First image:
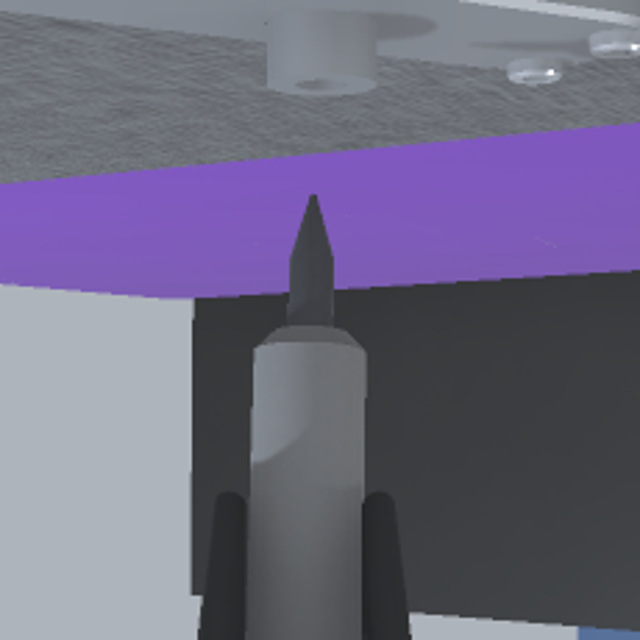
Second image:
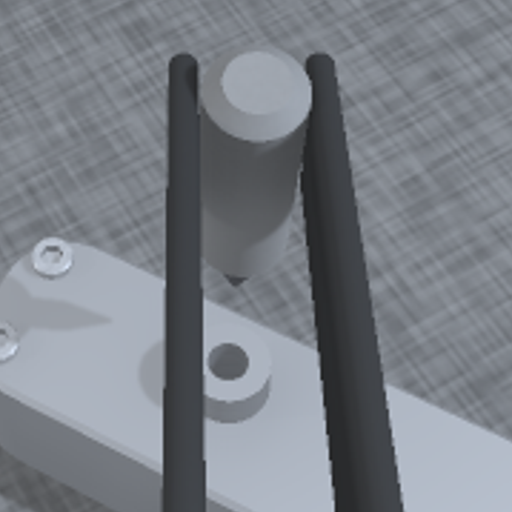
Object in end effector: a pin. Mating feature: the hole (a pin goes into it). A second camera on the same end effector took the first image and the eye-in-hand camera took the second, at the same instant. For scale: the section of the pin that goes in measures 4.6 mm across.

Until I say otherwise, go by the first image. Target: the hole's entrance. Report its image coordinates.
(321, 85)
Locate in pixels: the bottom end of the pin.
(313, 194)
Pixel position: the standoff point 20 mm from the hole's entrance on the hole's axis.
(322, 282)
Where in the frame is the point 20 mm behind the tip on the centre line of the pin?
(309, 387)
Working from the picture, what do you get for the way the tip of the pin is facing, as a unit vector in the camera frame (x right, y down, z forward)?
[0.02, -0.96, 0.27]
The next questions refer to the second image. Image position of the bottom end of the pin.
(234, 285)
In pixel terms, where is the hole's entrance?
(228, 361)
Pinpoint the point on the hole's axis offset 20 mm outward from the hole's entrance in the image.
(230, 285)
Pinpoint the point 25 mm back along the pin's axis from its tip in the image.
(244, 203)
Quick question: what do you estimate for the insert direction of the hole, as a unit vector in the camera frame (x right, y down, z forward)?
[0.06, 0.63, 0.77]
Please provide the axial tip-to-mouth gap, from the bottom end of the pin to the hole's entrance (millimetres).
10.5
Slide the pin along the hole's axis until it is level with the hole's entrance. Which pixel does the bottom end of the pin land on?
(233, 324)
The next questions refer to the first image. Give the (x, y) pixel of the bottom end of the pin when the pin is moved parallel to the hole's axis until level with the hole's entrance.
(313, 95)
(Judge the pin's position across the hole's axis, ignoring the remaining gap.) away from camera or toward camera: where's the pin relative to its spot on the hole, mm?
away from camera, 5.4 mm
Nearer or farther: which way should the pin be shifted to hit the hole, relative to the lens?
Nearer
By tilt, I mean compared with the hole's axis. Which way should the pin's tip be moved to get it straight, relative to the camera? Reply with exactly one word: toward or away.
toward
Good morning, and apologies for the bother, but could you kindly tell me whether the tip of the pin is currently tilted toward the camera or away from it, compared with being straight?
Away
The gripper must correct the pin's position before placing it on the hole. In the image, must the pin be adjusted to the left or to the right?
To the right
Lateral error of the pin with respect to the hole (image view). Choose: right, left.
Left
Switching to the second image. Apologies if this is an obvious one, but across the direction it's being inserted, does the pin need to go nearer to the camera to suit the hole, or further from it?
nearer
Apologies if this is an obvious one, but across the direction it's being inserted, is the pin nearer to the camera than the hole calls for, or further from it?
further
